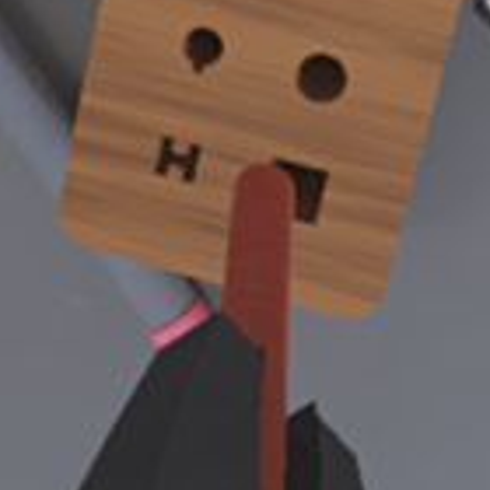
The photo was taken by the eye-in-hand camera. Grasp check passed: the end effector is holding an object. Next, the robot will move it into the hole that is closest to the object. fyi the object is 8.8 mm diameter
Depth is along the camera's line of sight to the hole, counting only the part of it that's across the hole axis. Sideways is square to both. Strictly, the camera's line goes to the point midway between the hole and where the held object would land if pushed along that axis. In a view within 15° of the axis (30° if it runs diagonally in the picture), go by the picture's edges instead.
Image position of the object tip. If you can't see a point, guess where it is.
[263, 187]
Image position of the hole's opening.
[321, 78]
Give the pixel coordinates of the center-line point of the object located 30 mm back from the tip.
[255, 307]
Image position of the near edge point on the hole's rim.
[332, 55]
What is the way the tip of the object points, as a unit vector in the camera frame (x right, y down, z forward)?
[-0.01, -0.33, 0.94]
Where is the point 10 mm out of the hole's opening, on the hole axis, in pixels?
[313, 95]
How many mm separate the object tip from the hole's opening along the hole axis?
43 mm
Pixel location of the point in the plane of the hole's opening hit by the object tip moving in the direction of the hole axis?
[305, 98]
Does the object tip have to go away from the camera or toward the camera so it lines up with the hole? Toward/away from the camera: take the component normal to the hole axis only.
toward
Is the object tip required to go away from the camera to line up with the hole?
no
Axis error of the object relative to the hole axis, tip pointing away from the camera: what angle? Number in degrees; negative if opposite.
-6
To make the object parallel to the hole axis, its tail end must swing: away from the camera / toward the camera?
toward
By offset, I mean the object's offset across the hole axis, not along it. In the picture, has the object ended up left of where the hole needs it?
Yes
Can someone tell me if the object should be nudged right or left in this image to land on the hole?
It should be nudged right.
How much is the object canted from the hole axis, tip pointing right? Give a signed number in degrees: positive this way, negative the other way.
-10
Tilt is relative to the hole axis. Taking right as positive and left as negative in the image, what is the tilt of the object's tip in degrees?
-10°
